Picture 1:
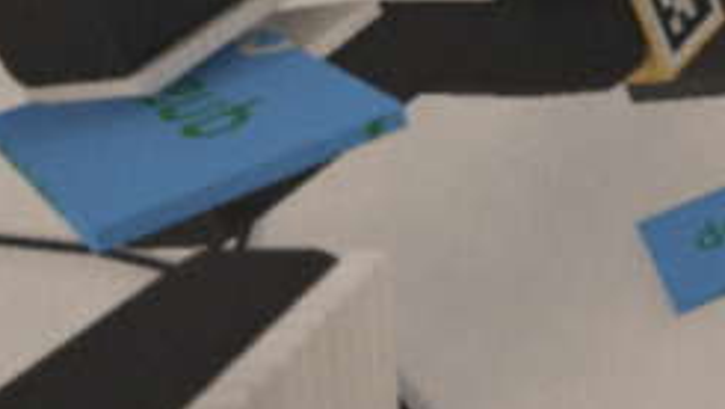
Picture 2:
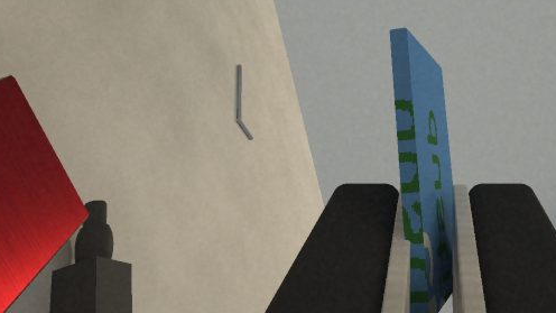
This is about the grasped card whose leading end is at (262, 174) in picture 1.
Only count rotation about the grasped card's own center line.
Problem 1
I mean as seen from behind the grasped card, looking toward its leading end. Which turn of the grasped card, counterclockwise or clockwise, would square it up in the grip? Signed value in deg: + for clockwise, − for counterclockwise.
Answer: 11
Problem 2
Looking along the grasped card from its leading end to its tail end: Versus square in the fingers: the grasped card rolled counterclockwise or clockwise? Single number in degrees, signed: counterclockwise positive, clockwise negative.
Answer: -11
